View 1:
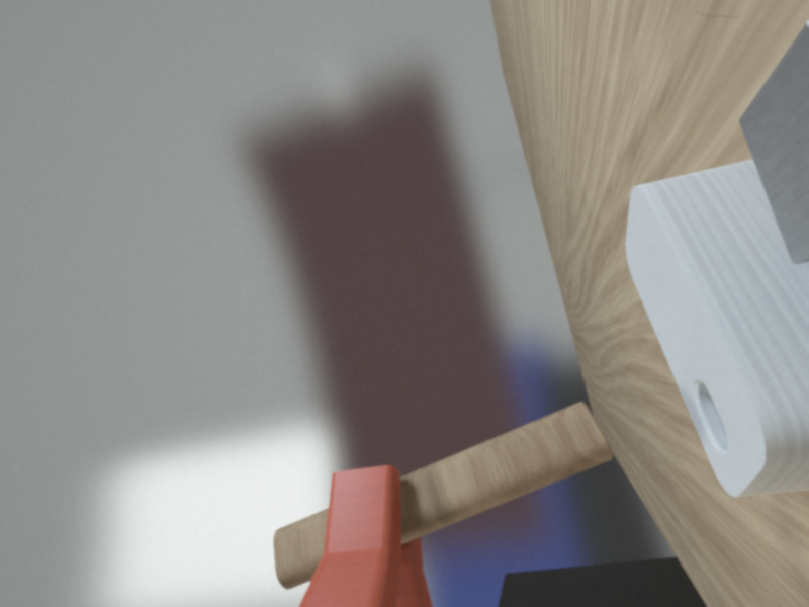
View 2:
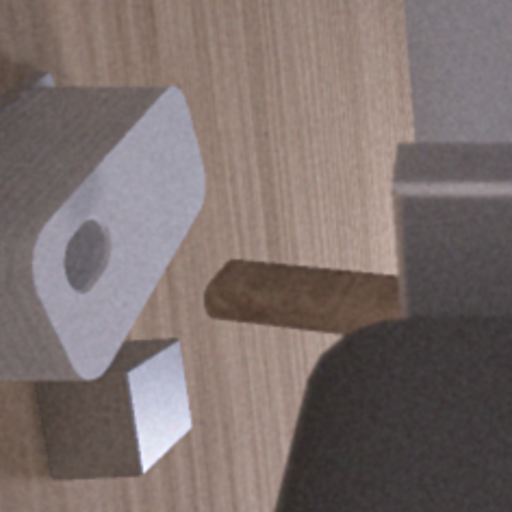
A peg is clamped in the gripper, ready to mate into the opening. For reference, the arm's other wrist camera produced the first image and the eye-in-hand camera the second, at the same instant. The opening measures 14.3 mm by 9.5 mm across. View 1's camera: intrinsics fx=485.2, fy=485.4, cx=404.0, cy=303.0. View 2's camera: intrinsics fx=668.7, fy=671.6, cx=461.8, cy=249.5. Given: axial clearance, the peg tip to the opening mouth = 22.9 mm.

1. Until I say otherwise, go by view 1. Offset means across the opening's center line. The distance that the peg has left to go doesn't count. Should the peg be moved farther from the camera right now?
Yes
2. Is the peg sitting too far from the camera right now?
No
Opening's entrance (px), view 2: (89, 253)
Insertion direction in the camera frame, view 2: [-1.00, 0.00, 0.00]
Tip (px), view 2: (222, 288)
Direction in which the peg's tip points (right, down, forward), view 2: [-0.97, -0.09, 0.23]
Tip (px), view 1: (597, 428)
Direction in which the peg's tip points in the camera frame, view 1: [0.90, -0.41, -0.10]
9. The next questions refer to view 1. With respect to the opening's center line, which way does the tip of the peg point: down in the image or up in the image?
Up
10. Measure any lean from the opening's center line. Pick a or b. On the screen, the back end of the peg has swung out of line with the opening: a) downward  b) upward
a
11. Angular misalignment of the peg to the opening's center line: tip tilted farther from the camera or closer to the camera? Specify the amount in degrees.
Farther, 1°
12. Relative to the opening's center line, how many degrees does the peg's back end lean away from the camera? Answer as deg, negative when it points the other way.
-1
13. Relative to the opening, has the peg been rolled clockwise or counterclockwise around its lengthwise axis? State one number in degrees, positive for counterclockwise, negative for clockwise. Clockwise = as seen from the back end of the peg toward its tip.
0
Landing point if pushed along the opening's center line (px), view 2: (95, 288)
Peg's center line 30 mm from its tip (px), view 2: (379, 305)
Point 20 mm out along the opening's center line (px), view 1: (608, 429)
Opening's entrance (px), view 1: (709, 416)
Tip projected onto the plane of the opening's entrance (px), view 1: (719, 412)
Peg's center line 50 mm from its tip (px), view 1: (377, 519)
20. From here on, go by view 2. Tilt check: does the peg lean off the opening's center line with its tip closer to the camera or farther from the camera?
Farther
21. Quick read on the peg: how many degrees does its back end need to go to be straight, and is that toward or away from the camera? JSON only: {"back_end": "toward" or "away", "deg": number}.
{"back_end": "away", "deg": 13}
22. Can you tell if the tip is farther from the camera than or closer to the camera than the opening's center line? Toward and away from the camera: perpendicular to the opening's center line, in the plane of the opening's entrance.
Farther
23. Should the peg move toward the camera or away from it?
toward
